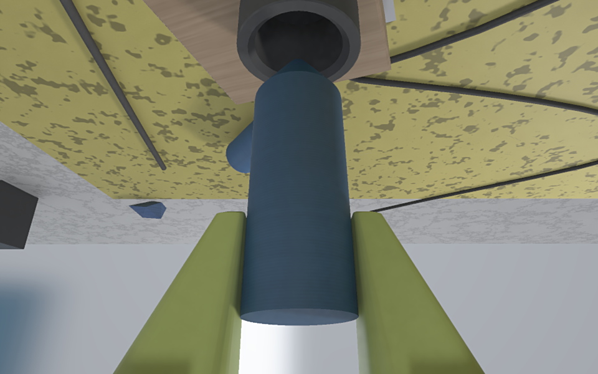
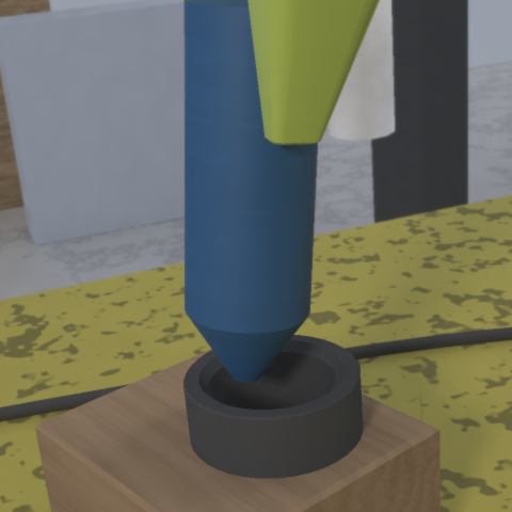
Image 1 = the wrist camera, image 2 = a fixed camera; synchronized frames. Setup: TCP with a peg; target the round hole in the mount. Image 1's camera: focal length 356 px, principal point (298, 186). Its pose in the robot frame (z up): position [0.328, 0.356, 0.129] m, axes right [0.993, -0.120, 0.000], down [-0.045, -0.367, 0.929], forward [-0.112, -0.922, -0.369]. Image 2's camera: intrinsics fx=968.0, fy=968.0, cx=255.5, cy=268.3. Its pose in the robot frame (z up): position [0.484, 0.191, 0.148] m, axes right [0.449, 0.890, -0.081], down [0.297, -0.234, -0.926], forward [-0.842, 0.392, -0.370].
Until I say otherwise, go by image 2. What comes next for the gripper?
Swing the peg's rear end 6° left, pivoting on its tip. Shift the peg 5.5 mm right and 1.5 mm away from the camera. Then slide it straight in.
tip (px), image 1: (298, 66)
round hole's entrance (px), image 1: (298, 52)
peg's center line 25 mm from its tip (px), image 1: (298, 128)
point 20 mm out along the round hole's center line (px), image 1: (298, 107)
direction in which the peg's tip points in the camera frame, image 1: [0.00, -0.88, 0.47]
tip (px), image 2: (246, 376)
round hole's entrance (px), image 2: (271, 372)
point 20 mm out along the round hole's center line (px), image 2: (264, 286)
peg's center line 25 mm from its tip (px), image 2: (248, 265)
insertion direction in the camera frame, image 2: [0.08, 0.93, 0.37]
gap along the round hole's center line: 0.5 mm
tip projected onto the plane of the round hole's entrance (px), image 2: (246, 378)
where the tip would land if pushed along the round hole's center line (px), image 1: (298, 64)
